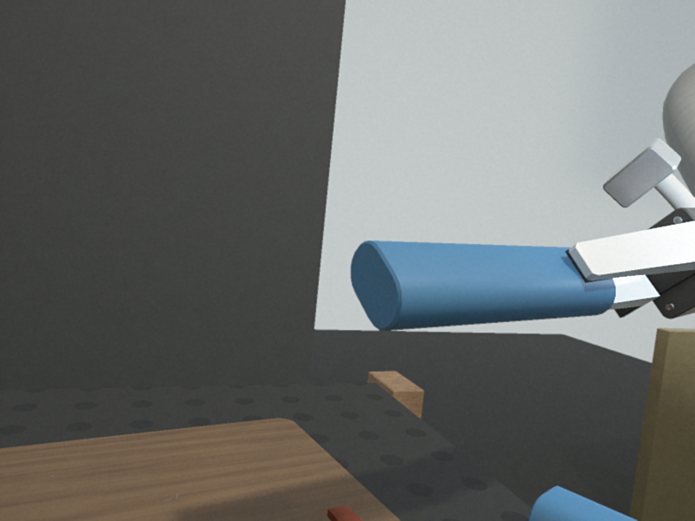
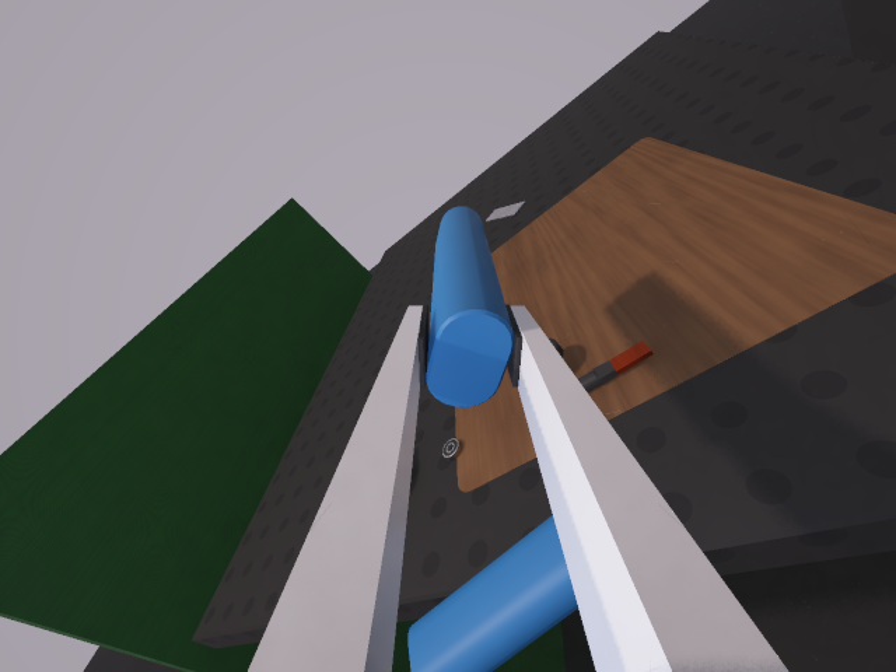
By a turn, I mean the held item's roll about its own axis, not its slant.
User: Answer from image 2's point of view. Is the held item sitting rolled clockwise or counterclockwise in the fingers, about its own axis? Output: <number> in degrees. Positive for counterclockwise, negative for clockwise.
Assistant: -13
